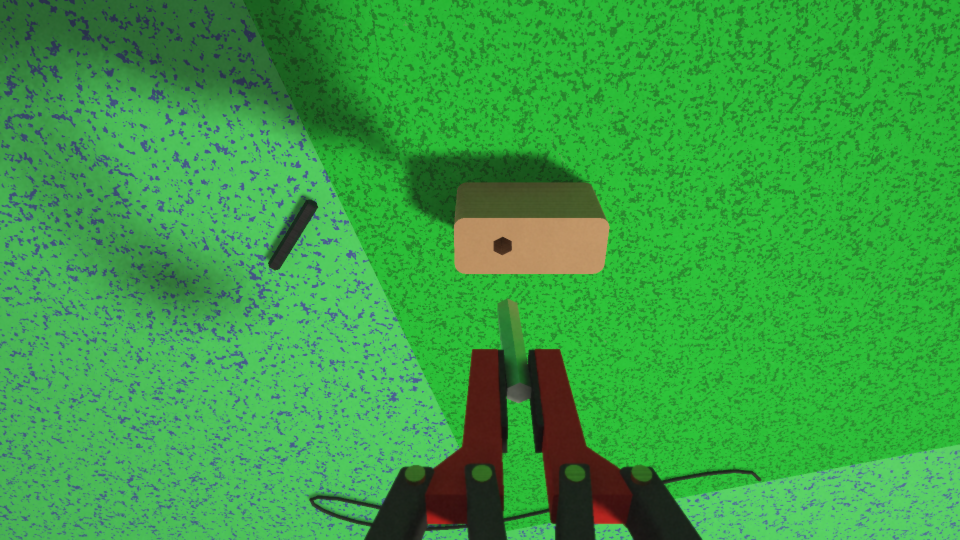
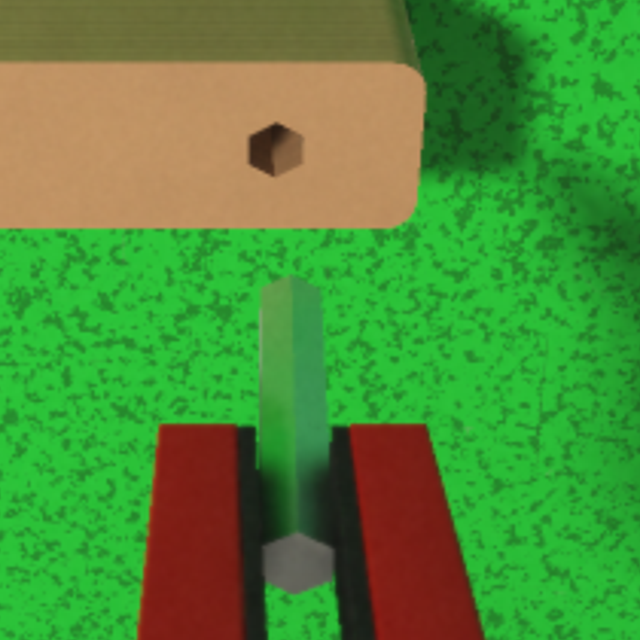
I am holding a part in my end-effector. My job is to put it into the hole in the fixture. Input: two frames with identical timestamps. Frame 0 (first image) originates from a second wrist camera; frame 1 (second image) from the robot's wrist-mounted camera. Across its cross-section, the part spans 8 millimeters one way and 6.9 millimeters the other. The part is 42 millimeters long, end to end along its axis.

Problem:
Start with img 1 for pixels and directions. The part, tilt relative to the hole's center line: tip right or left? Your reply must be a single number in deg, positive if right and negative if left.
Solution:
-2

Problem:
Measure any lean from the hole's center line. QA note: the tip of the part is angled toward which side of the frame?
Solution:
Left

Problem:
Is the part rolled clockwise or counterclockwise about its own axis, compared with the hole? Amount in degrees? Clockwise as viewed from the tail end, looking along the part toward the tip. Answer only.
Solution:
0 degrees

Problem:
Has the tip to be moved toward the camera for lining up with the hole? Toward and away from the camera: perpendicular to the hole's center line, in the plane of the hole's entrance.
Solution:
Yes

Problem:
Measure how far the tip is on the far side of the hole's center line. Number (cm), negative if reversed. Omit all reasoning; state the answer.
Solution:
0.28

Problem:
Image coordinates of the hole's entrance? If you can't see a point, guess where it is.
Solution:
x=502, y=246

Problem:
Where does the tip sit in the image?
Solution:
x=507, y=307

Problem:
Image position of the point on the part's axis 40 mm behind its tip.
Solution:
x=518, y=387

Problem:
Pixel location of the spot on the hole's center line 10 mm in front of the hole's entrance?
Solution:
x=503, y=258

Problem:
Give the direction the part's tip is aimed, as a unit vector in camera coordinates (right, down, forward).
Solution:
[-0.04, -0.52, 0.86]

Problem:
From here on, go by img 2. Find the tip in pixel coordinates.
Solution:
x=290, y=302

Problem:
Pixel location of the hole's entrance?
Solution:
x=275, y=150

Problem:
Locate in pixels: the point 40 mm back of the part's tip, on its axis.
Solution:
x=295, y=547

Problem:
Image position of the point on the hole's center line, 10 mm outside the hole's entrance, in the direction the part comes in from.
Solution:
x=279, y=188

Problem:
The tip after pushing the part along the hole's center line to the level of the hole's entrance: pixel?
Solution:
x=274, y=132

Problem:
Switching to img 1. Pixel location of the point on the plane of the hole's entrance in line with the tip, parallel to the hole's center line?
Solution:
x=503, y=252
